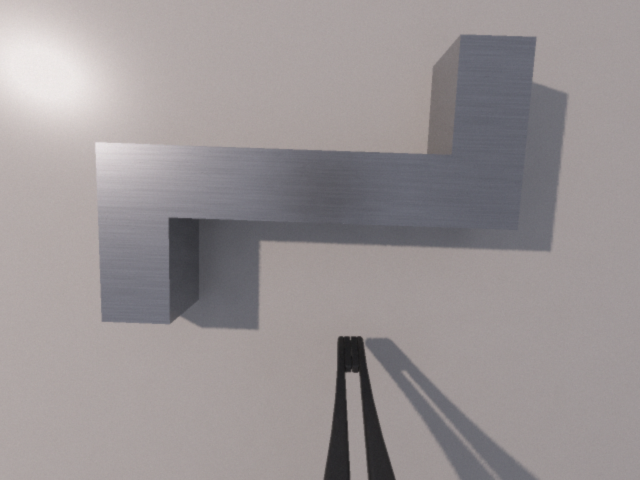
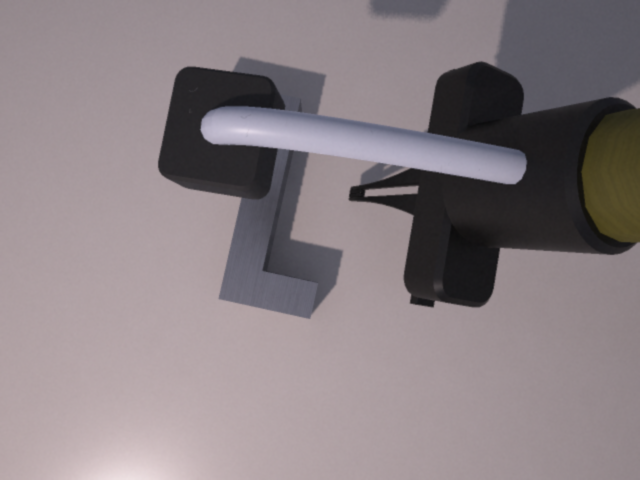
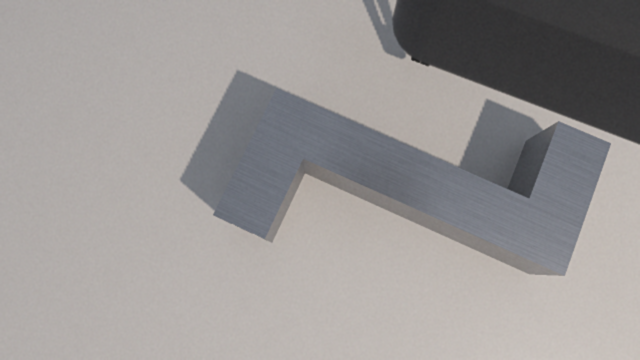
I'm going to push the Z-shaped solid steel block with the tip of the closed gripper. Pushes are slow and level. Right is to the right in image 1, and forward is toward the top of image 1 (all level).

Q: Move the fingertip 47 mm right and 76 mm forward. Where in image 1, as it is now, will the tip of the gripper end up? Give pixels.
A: (478, 142)

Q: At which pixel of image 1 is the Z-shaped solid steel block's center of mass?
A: (309, 187)

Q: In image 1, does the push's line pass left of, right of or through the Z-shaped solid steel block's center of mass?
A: Right of it

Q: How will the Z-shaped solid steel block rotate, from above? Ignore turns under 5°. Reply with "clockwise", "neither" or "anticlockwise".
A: anticlockwise
